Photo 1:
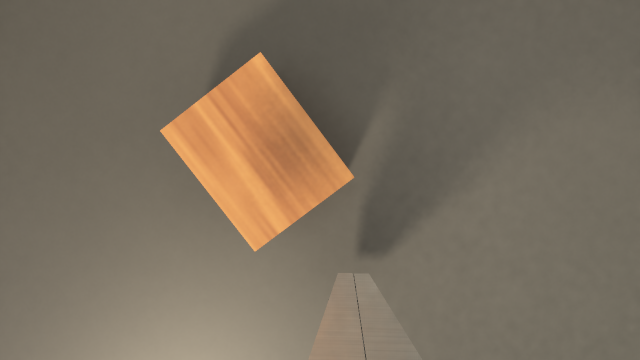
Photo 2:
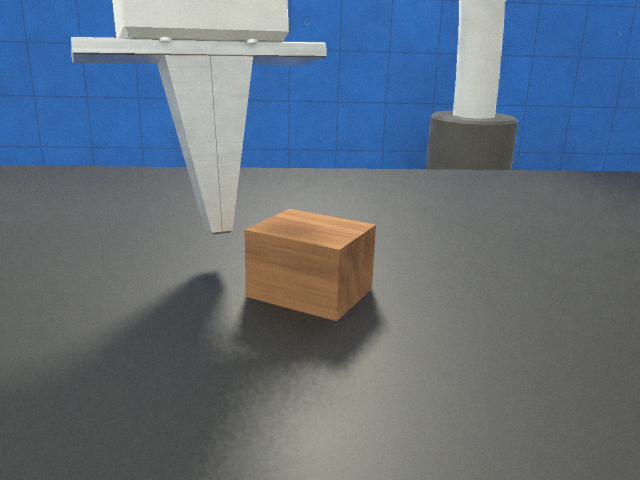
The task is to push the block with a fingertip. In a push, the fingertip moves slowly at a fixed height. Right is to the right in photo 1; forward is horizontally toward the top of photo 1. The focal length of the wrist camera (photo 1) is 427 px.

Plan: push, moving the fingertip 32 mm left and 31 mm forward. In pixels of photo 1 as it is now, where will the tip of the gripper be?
[240, 188]

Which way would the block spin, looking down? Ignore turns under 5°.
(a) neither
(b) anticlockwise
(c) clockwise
c

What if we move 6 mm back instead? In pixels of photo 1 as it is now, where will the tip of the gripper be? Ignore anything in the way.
[351, 313]
